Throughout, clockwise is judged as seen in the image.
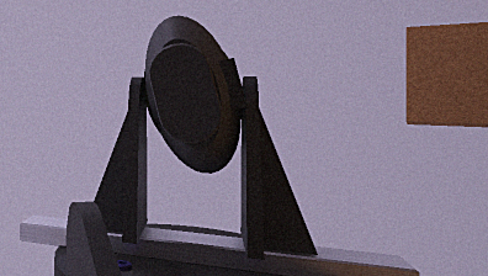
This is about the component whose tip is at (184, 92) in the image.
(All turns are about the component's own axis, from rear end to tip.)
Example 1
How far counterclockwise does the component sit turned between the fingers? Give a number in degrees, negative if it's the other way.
13.5
